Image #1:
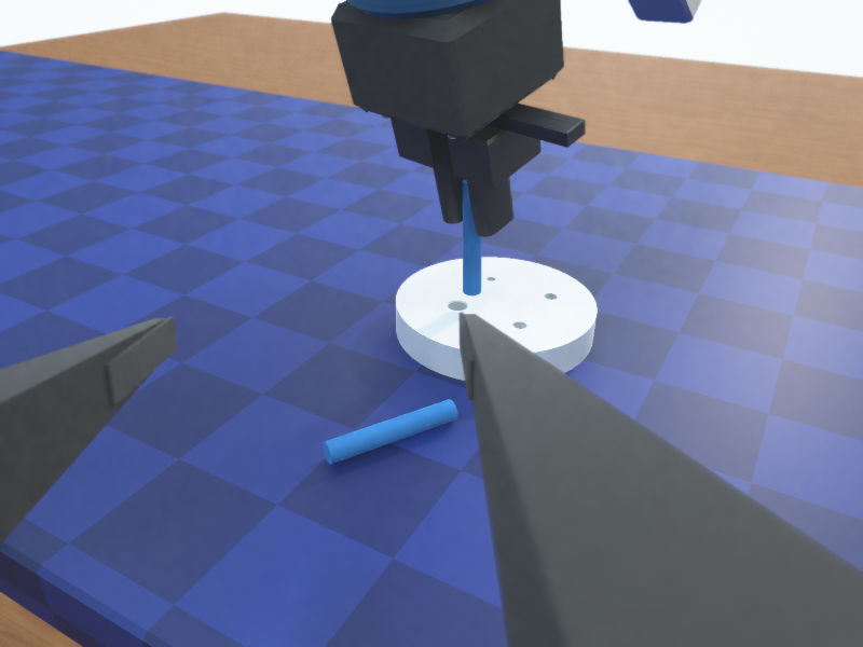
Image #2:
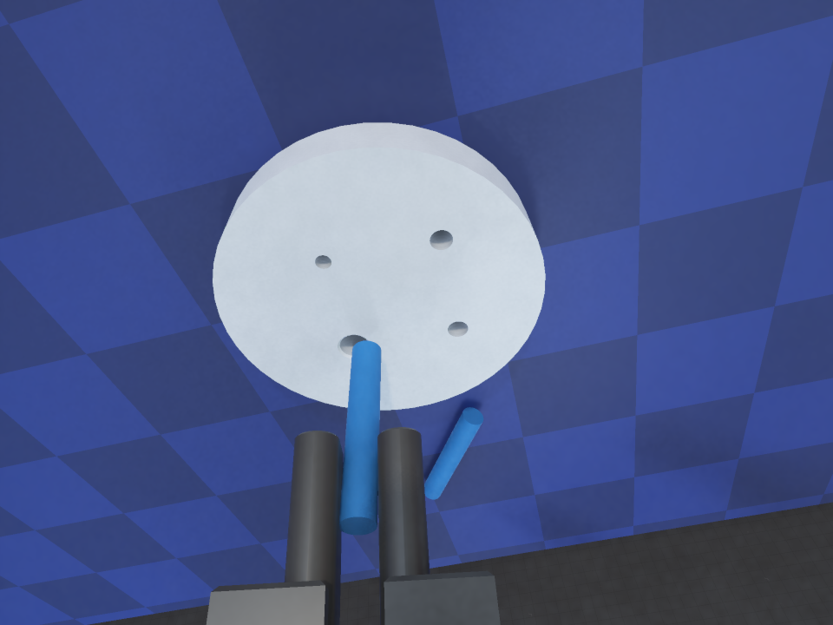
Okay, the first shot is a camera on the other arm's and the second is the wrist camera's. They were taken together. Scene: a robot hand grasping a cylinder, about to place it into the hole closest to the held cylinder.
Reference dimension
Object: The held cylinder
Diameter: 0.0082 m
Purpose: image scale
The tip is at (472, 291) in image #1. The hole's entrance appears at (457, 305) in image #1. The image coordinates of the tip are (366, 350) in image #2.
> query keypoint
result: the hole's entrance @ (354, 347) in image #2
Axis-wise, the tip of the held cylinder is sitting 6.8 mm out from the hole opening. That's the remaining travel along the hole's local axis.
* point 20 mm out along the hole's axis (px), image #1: (458, 265)
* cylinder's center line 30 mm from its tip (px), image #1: (472, 229)
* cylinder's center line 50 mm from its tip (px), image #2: (358, 520)
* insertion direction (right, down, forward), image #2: [-0.05, -0.64, 0.77]
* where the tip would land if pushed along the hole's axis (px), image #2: (367, 334)
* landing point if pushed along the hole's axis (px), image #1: (471, 304)
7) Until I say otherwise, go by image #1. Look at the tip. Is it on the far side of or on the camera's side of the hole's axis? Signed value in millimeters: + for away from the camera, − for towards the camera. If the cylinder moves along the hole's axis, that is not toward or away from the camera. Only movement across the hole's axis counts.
+1.0
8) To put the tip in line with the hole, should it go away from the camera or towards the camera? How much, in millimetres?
towards, 1.0 mm
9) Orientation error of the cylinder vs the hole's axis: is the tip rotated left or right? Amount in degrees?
right, 2.2 degrees
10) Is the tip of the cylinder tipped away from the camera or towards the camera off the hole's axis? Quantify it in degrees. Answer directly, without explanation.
away, 1.2 degrees
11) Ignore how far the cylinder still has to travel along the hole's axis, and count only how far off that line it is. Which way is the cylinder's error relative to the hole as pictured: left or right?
Right
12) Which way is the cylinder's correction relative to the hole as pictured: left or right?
Left
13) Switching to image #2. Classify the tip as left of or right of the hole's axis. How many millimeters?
right, 3.7 mm
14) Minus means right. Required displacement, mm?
3.7 mm
